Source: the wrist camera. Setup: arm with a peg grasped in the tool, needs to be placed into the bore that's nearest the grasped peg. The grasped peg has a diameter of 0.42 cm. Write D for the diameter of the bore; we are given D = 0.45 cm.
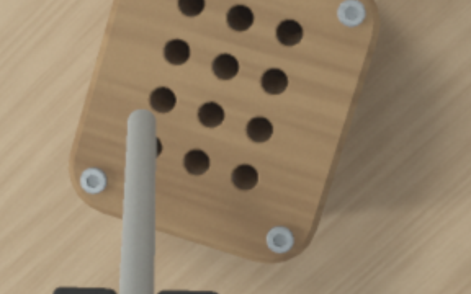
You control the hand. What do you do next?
Swing the peg's rear end 6.7° left and 20.5° up in the image, pivoting on its tip. Then guide it straight in.
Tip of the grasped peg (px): (142, 121)
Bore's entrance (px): (163, 100)
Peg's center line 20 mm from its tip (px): (139, 193)
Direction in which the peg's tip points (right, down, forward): [0.01, -0.46, 0.89]
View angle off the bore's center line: 10.2°

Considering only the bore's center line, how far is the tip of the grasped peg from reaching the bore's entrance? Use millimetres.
Can't tell exactly when looking along the axis: probably 19 to 41 mm. A look from the side would settle it.
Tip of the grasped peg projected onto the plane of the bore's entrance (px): (163, 100)
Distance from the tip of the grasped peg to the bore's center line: 0.0 mm
